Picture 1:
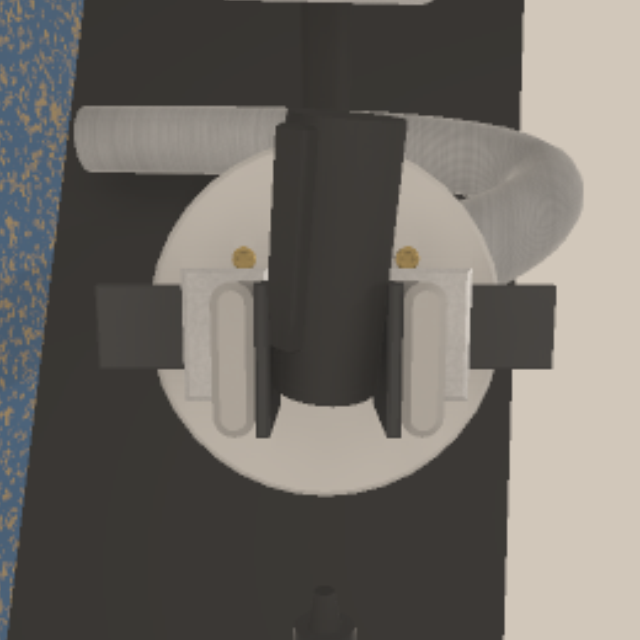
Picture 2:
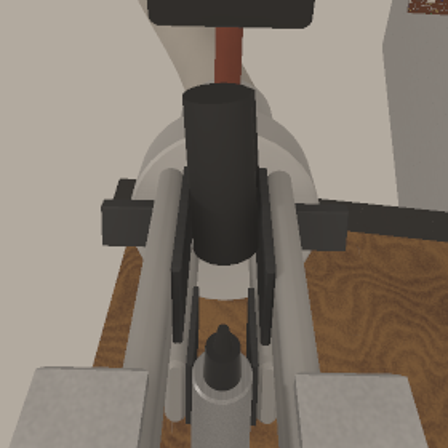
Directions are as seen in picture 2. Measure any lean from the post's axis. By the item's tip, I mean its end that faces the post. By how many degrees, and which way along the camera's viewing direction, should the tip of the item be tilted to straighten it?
8.2° away from the camera

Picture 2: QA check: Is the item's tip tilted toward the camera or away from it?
The tip is tilted 8.2° toward the camera.

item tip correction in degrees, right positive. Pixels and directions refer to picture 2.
-4.6

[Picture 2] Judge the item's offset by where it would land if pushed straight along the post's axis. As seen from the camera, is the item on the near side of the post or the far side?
near
